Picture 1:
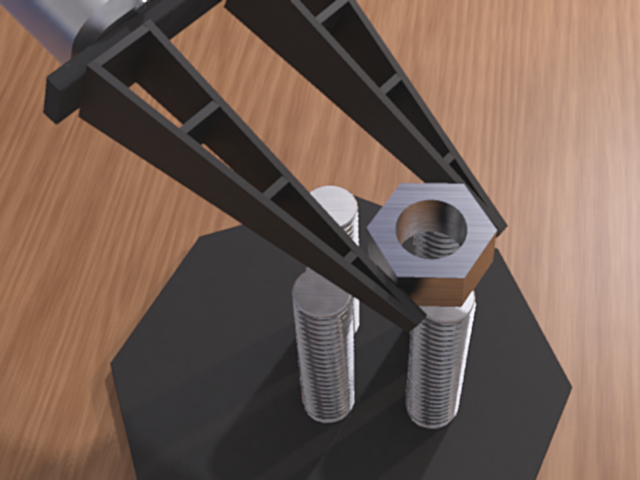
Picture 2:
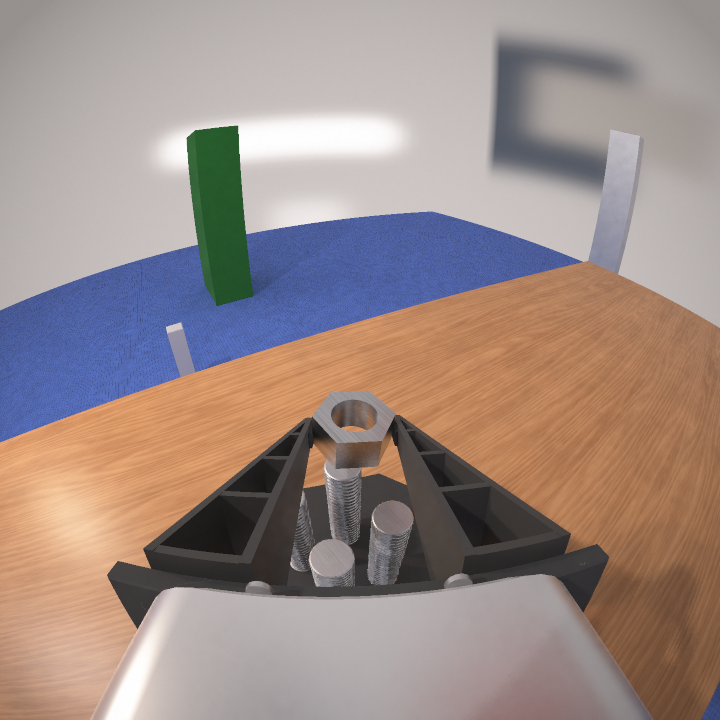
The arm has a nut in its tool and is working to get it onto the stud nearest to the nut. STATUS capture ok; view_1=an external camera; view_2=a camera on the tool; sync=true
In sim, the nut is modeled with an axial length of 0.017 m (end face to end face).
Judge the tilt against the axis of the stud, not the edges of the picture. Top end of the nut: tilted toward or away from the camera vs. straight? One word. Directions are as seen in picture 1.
toward
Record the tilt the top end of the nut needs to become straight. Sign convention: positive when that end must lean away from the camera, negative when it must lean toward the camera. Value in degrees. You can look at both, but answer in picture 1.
3°
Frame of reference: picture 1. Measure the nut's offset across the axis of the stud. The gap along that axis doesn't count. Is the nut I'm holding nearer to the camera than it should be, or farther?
It's nearer than it should be.
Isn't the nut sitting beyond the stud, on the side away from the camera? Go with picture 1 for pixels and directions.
No
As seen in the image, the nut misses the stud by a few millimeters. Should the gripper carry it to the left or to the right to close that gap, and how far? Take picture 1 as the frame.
To the right, 5.7 mm
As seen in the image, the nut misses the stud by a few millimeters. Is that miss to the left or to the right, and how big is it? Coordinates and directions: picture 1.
To the left, 5.7 mm
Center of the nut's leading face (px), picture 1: (430, 260)
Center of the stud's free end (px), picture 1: (444, 296)
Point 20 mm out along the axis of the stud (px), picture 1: (449, 260)
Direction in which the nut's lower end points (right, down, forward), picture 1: [0.07, 0.54, 0.84]
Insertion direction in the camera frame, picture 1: [0.03, 0.59, 0.81]
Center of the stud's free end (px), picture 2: (342, 465)
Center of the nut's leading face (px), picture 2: (352, 441)
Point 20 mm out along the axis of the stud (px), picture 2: (341, 439)
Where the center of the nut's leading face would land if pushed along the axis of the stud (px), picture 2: (352, 470)
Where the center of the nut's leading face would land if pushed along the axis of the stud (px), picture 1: (426, 300)
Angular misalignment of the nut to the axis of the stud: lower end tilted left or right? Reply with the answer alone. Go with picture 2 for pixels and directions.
Left
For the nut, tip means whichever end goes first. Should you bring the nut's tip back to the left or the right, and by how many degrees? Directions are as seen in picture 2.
The right, 4°
